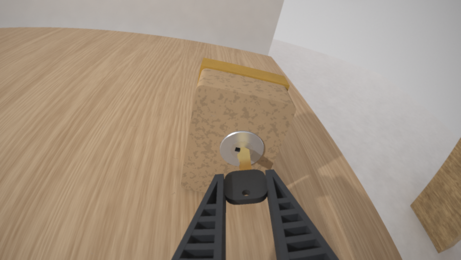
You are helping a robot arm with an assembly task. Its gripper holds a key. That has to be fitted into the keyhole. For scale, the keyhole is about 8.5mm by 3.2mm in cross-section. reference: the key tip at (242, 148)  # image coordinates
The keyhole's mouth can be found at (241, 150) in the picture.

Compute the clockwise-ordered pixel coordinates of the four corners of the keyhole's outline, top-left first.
(235, 147), (249, 149), (247, 153), (234, 151)

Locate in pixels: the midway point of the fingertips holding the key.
(245, 180)

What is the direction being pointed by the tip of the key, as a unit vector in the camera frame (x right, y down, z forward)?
[0.00, -0.51, 0.86]

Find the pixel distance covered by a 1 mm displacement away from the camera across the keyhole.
1.3

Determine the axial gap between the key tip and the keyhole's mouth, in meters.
0.0002

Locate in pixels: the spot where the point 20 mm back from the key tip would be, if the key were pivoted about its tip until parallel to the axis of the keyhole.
(244, 171)

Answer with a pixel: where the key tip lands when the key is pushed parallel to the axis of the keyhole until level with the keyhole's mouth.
(242, 148)

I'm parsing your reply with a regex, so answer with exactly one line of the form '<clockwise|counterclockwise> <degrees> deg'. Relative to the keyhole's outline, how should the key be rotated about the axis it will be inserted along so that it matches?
clockwise 19 deg

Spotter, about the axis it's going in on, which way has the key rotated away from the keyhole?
Counterclockwise

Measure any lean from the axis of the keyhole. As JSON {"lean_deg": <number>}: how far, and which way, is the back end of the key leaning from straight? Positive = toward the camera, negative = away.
{"lean_deg": 3}

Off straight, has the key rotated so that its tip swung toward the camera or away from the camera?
Away from the camera

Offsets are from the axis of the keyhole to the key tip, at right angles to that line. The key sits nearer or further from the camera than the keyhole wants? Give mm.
Nearer, 1.2 mm.

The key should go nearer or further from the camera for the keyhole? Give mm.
Further, 1.2 mm.
